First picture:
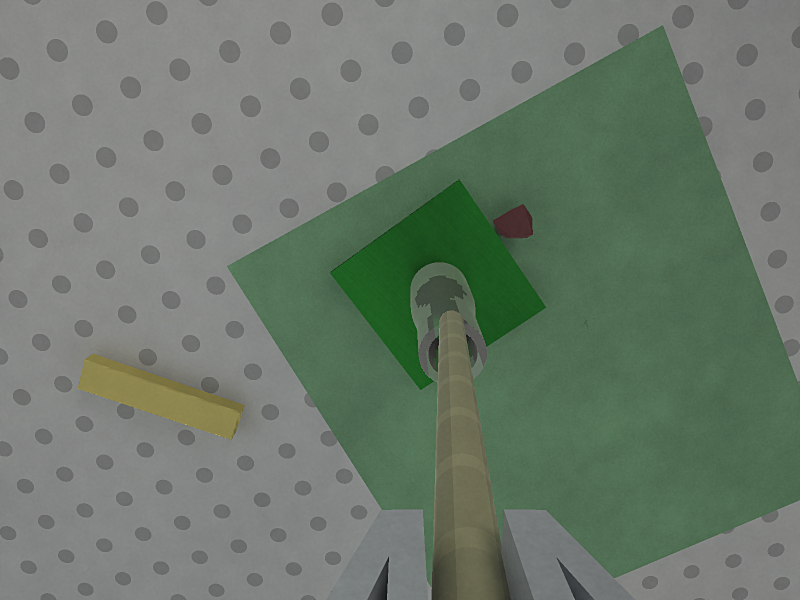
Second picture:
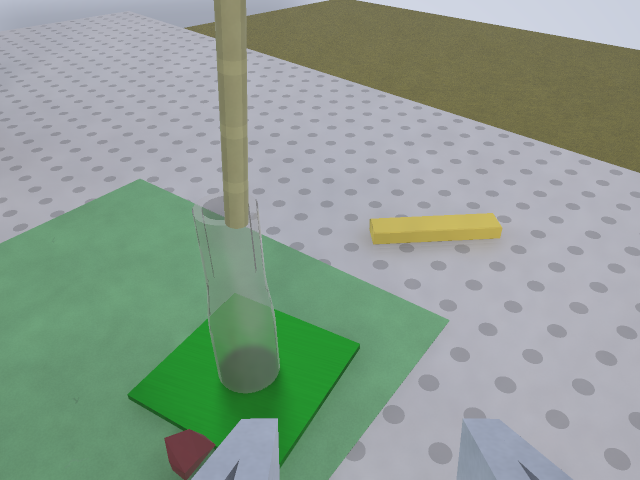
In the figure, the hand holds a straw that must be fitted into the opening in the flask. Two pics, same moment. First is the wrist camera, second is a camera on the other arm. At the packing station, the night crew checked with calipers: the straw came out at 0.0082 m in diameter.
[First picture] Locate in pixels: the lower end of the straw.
[451, 322]
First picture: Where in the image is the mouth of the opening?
[452, 354]
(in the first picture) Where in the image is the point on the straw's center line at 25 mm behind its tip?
[452, 339]
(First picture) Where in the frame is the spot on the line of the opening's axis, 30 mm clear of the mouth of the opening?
[460, 390]
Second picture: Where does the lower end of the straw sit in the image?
[236, 221]
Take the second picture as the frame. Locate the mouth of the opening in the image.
[225, 207]
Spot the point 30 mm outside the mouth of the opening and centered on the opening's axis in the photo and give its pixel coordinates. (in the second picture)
[213, 130]
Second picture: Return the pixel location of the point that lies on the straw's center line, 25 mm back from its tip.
[234, 158]
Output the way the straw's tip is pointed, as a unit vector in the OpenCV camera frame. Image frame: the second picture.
[-0.08, 0.77, 0.63]
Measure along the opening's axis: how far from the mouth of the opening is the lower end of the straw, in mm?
0.6 mm
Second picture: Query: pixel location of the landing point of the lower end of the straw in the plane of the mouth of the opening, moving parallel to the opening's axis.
[236, 223]
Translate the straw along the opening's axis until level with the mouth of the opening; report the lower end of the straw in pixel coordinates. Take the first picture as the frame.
[451, 321]
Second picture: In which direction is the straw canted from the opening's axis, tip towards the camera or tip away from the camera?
Away
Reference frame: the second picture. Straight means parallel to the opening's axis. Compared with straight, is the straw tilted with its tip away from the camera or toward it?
It's tilted with its tip away from the camera.
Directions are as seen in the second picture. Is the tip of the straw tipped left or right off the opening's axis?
Left
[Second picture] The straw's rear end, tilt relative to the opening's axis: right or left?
Right
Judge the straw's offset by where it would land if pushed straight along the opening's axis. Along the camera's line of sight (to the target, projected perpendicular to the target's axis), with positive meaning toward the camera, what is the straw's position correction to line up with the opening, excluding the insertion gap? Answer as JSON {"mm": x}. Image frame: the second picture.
{"mm": -11.6}
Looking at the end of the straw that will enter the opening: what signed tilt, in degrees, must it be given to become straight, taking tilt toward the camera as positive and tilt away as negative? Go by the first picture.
6°
